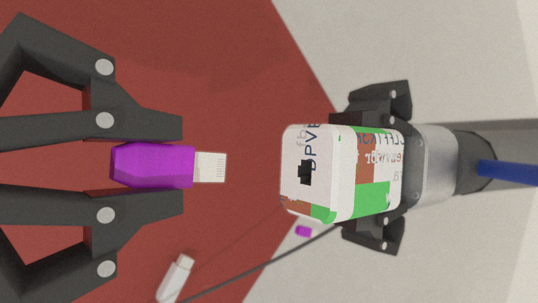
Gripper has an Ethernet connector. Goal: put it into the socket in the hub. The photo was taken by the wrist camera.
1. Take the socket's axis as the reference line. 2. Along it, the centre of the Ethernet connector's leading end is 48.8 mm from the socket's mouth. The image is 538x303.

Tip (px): x=221, y=167
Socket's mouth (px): x=306, y=172
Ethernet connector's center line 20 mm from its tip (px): x=175, y=165
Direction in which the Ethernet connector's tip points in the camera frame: [0.79, 0.06, 0.61]
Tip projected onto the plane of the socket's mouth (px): x=304, y=164
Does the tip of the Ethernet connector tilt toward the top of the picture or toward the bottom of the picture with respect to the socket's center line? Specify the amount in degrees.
3.8 deg down
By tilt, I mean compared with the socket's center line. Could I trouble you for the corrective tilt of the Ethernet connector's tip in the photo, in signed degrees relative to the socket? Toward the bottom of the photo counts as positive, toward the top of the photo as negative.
-3.8°
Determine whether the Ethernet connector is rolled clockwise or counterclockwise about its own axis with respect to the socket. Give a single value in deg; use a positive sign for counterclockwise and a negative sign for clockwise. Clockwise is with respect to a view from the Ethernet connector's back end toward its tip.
1.9
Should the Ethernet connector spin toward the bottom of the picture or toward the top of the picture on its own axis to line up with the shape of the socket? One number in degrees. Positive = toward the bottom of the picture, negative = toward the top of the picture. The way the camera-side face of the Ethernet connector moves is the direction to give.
1.9
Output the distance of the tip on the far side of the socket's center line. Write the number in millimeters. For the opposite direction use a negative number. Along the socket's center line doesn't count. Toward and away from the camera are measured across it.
0.9
